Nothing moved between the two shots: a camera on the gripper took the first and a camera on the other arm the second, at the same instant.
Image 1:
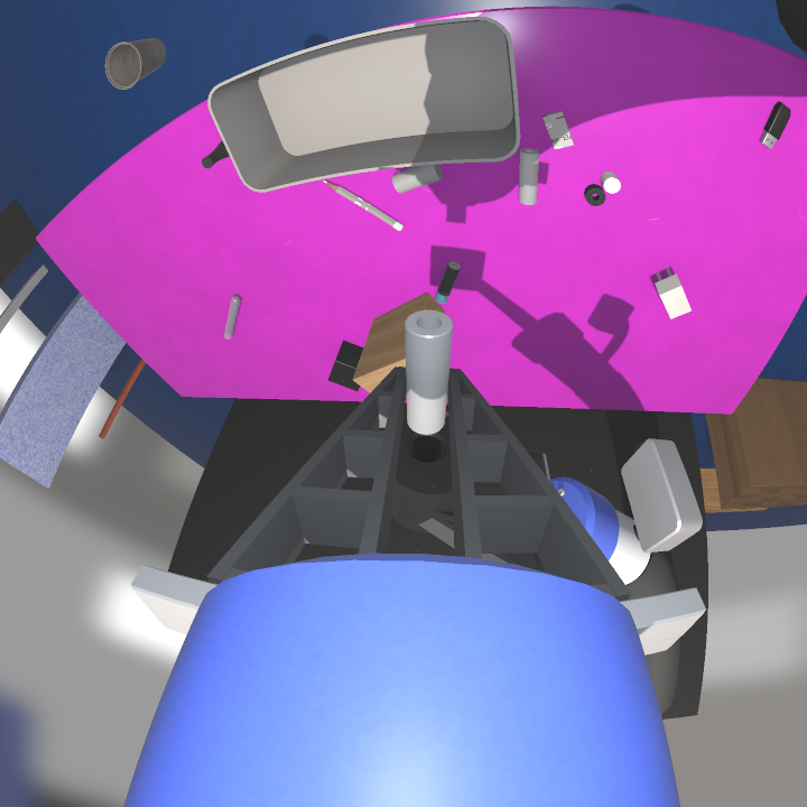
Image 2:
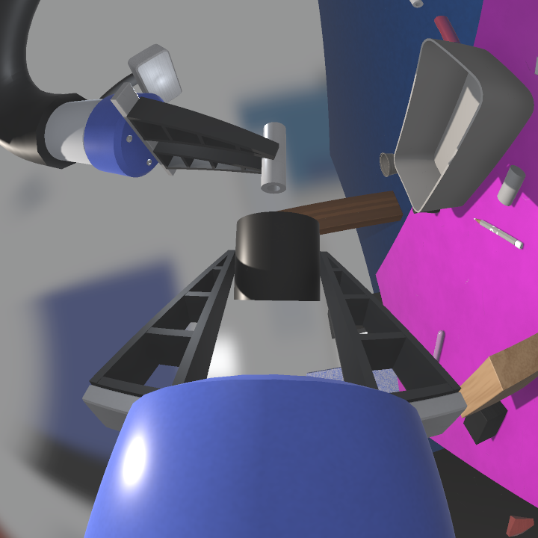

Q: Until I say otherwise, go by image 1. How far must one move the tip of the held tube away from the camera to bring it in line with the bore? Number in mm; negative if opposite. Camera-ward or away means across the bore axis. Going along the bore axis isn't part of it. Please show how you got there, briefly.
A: Image 1: tip at (426, 419), bore at (426, 446)
Image 2: tip at (273, 188), bore at (281, 226)
Let g be the gap along the axis, d the offset away from image 1's camera, and s the offset to the right in image 1
s ≈ -1.2 mm
In image 1 it looks 11.0 mm out along the axis: 0.59 g + 0.8 d = 11.0
In image 2 it looks 23.7 mm out along the axis: 0.96 g + 0.01 d + 0.29 s = 23.7
Solving: g = 25.1 mm, d = -4.8 mm
Final answer: +4.8
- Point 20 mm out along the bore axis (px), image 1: (429, 419)
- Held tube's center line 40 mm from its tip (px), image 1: (428, 341)
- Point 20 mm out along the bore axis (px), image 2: (281, 195)
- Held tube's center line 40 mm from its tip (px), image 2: (274, 137)
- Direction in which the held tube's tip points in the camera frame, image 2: [-0.02, 0.99, -0.14]
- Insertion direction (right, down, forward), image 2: [-0.02, 0.99, -0.11]
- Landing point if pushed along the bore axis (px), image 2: (272, 227)
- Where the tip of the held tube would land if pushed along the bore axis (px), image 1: (423, 455)
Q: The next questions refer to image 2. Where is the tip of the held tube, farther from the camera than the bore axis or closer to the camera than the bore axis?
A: Farther
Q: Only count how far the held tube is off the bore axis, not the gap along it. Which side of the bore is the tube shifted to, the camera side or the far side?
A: The far side, 1.4 mm.
